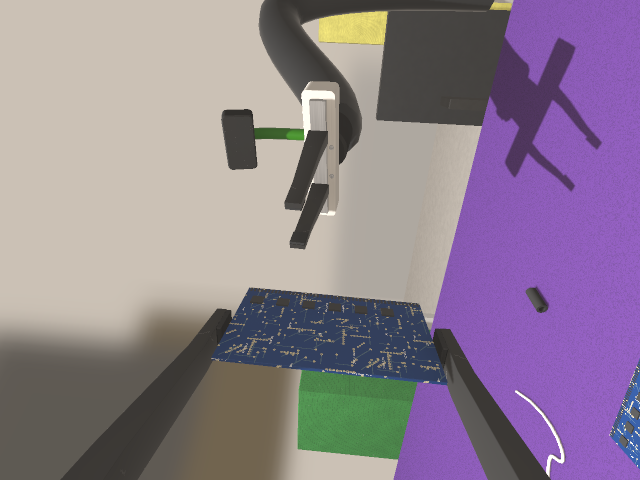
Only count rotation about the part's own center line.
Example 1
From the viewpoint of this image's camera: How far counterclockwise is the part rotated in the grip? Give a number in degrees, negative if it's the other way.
-0.8

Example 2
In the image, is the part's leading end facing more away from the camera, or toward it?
away

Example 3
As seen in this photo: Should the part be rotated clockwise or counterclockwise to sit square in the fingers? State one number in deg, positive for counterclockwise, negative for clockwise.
0.8
